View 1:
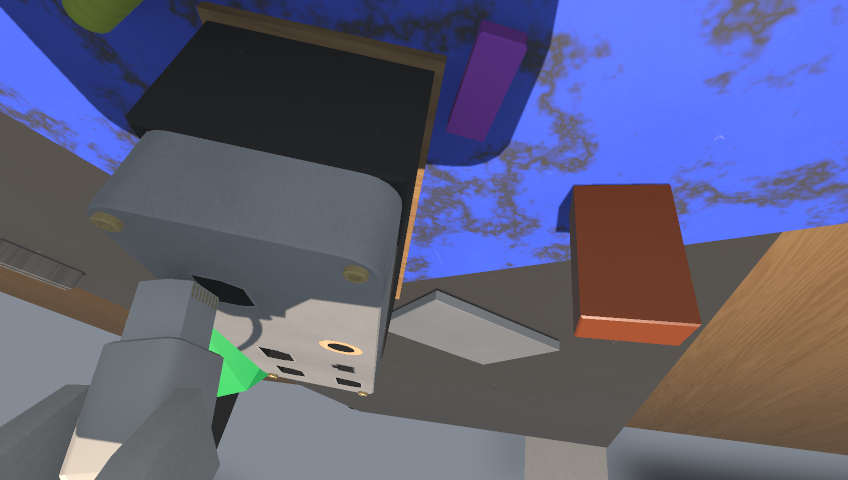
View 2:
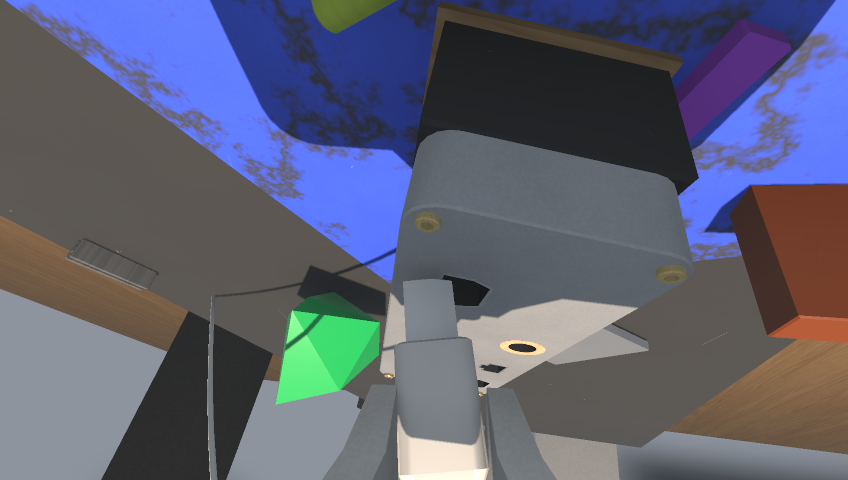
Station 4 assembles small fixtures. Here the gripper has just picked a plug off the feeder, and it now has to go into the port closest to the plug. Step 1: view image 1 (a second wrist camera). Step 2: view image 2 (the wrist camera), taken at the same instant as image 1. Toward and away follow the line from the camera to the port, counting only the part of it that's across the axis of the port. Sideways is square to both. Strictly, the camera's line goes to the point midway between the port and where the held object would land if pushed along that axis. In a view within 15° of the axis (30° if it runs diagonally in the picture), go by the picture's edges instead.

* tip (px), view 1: (184, 291)
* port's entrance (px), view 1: (226, 293)
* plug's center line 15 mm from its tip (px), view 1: (169, 350)
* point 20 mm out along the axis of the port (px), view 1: (190, 369)
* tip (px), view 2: (429, 291)
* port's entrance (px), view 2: (461, 293)
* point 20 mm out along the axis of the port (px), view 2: (451, 369)
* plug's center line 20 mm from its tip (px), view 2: (436, 371)
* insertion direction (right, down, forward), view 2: [0.16, -0.84, 0.52]
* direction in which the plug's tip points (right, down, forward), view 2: [-0.07, -0.87, 0.50]
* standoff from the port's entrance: 3 mm
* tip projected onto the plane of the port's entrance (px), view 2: (430, 282)
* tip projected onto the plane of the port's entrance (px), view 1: (189, 282)
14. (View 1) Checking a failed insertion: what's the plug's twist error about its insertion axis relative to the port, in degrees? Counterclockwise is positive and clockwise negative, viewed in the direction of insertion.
11°
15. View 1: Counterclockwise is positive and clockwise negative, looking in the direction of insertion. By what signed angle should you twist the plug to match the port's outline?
-11°
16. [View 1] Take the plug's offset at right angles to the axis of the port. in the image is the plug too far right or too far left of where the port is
too far left
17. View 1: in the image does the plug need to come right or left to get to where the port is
right
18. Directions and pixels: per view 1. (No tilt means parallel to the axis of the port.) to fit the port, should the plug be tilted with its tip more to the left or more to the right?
right
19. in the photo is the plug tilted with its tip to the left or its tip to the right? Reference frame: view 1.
left
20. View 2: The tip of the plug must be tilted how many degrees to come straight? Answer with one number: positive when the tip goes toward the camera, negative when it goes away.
-2°
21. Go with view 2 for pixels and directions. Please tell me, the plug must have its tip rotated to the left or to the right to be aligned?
To the right.
